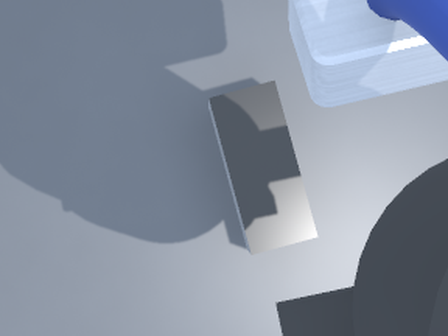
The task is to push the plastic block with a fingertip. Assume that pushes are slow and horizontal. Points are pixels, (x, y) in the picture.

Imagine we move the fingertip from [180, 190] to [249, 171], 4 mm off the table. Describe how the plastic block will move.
It slides along with almost no turn.
